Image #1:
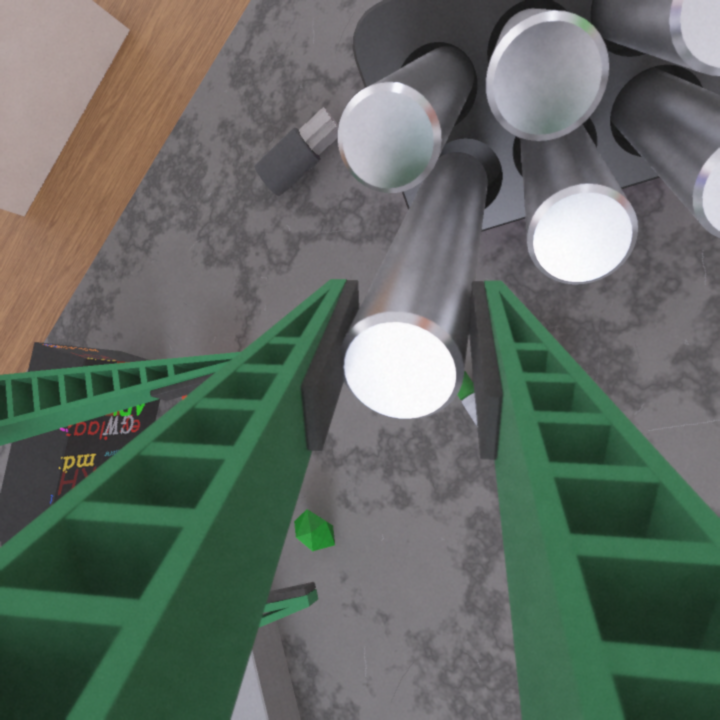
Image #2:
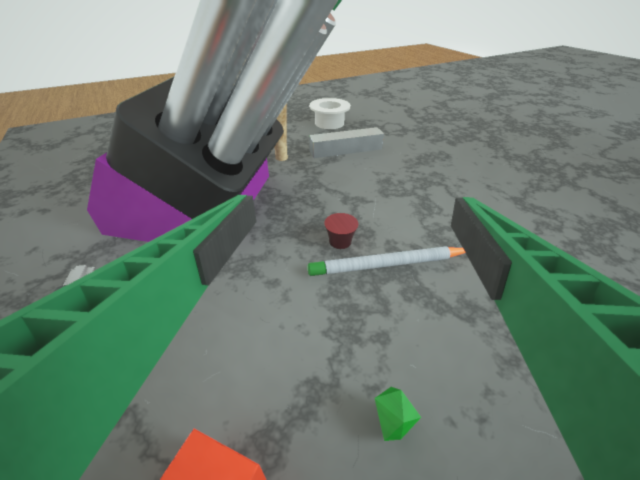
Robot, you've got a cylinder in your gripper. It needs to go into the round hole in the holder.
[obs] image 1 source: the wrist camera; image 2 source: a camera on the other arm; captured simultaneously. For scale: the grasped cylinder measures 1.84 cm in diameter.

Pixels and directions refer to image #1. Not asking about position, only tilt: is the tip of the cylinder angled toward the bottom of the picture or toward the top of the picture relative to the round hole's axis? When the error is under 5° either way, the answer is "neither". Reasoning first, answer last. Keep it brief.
Tip at (456, 183)
50 mm back along its center line: (438, 240)
If it were straight, that would be at (438, 240)
The difference has a component of 0.0 px toward the top of the picture
At about 4.27 px/mm, that's 0.0 / 4.27 = 0.0 mm
Its tail end leans asin(0.0 / 50) = 0° that way
Final answer: neither
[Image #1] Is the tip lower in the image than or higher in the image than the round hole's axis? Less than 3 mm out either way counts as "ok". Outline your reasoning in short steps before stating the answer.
Tip at (456, 183), round hole at (463, 178)
Gap along the axis ≈ 5.7 mm
Pushed straight in, it lands at (457, 178)
Its miss has a component of 0.1 px toward the top of the picture
Scale that way ≈ 3.34 px/mm
Offset = 0.1 / 3.34 = 0.0 mm
Final answer: ok
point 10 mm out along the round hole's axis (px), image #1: (461, 187)
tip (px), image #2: (224, 152)
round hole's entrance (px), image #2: (223, 158)
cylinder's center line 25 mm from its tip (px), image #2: (244, 116)
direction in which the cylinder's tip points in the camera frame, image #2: [-0.58, 0.53, 0.63]
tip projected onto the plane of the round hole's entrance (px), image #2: (220, 159)
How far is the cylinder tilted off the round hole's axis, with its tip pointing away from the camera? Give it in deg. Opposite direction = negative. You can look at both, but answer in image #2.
0
